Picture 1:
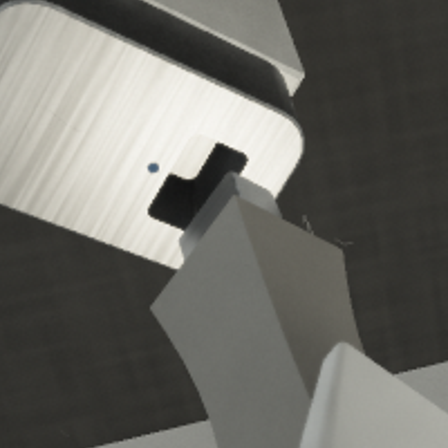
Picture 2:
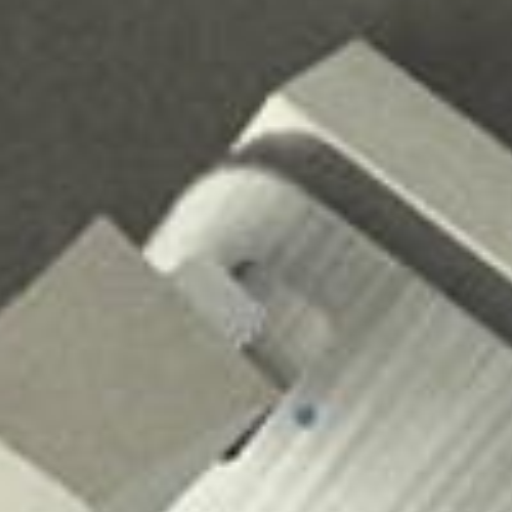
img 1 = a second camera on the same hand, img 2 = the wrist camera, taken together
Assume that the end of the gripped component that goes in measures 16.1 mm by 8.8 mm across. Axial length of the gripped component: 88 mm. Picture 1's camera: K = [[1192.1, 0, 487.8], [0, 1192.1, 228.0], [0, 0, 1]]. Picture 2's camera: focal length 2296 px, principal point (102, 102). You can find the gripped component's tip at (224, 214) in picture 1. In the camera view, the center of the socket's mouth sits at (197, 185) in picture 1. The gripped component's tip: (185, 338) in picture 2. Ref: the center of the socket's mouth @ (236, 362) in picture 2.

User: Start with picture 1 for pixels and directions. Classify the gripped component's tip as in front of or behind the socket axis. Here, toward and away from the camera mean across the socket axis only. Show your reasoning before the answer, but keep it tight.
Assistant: Picture 1: tip at (224, 214), socket at (197, 185)
Picture 2: tip at (185, 338), socket at (236, 362)
Let g be the gap along the axis, d the offset away from picture 1's camera, and s the offset to the right in picture 1
s ≈ 3.5 mm
In picture 1 it looks 5.6 mm out along the axis: 0.5 g + 0.87 d - 0.01 s = 5.6
In picture 2 it looks 1.6 mm out along the axis: 0.33 g - 0.7 d + 0.63 s = 1.6
Solving: g = 5.4 mm, d = 3.4 mm
Final answer: behind
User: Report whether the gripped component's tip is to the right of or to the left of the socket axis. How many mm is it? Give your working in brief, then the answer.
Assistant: Tip at (224, 214), socket at (197, 185)
Gap along the axis ≈ 5.3 mm
Pushed straight in, it lands at (221, 199)
Its miss has a component of 20.7 px to the right
Scale that way ≈ 5.86 px/mm
Offset = 20.7 / 5.86 = 3.5 mm
Final answer: 3.5 mm right
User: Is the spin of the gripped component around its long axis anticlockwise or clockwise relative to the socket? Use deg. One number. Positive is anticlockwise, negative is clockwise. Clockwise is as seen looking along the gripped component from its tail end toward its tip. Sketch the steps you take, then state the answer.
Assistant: Across its tip, its midline runs from (199, 248) to (249, 180)
Matched to the socket, that would run from (203, 250) to (245, 178)
So it's rolled about 6° clockwise
Final answer: -6
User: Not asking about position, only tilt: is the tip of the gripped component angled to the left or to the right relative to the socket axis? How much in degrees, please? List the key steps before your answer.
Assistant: Tip at (224, 214)
50 mm back along its center line: (290, 391)
If it were straight, that would be at (259, 398)
The difference has a component of 31.3 px to the right
At about 7.34 px/mm, that's 31.3 / 7.34 = 4.3 mm
Its tail end leans asin(4.3 / 50) = 5° that way, so its tip points to the left
Final answer: 5° left
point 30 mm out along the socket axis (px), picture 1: (213, 281)
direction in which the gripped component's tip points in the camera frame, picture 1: [-0.36, -0.50, 0.79]
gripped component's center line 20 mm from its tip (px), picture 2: (108, 392)
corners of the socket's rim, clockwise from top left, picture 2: (244, 253), (338, 325), (228, 470), (137, 398)
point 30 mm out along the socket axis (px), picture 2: (154, 451)
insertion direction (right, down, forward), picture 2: [0.28, -0.14, 0.95]
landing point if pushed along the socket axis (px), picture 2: (199, 325)
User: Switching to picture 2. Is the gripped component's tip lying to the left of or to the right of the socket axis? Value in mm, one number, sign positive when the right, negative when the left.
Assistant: -3.6
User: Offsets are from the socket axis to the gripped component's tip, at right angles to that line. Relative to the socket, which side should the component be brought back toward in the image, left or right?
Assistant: Right
